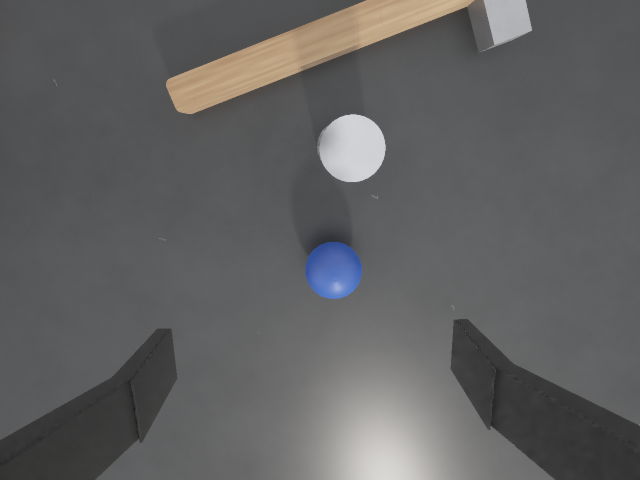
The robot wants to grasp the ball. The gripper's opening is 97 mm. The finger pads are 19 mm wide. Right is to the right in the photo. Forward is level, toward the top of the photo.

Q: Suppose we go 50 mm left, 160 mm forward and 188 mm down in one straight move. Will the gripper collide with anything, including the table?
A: Yes.
